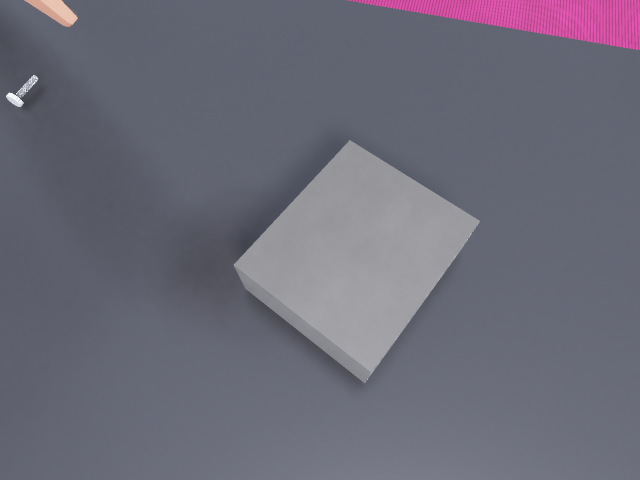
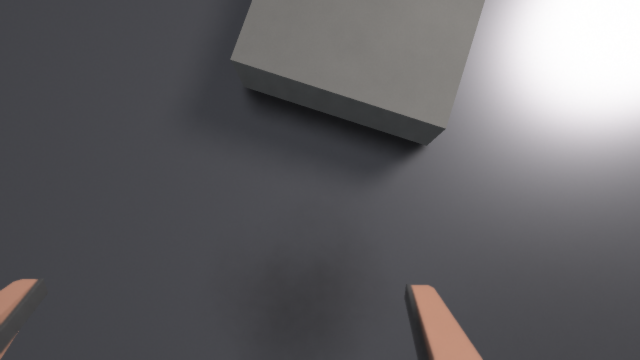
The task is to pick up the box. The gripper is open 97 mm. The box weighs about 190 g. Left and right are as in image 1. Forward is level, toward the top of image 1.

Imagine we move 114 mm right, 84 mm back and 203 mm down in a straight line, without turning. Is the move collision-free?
No.
